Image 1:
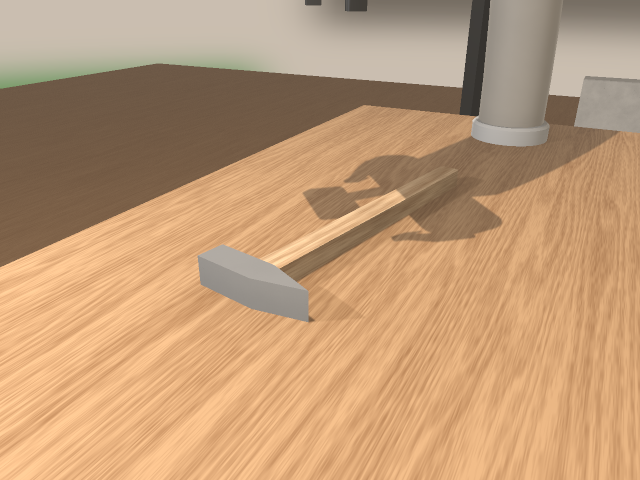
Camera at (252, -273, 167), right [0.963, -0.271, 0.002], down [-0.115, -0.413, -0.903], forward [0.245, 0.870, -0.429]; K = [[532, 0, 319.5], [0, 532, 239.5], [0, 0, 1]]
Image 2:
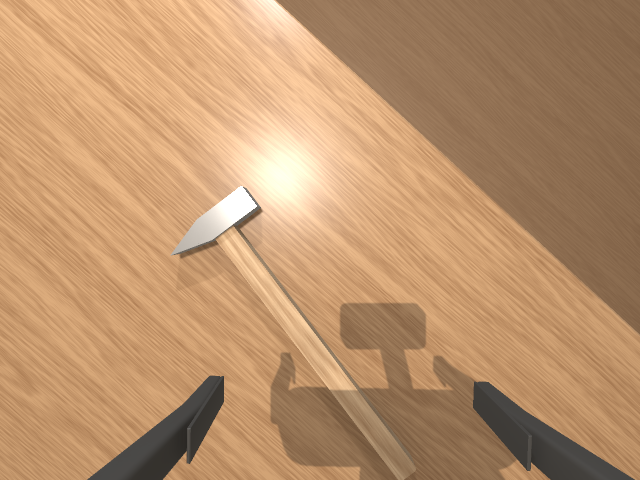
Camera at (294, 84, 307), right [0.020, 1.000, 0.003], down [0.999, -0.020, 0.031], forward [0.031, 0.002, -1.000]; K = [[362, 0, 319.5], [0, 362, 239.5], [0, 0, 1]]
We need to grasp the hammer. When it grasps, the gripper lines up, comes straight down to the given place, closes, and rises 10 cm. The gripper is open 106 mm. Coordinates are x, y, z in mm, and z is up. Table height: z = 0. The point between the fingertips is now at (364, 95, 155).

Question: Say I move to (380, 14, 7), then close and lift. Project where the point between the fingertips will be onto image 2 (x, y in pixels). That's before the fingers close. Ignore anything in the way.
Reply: (237, 332)

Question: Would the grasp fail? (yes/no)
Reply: yes

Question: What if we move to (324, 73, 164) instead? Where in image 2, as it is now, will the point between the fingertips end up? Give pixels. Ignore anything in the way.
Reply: (293, 303)

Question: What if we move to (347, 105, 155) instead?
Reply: (371, 352)
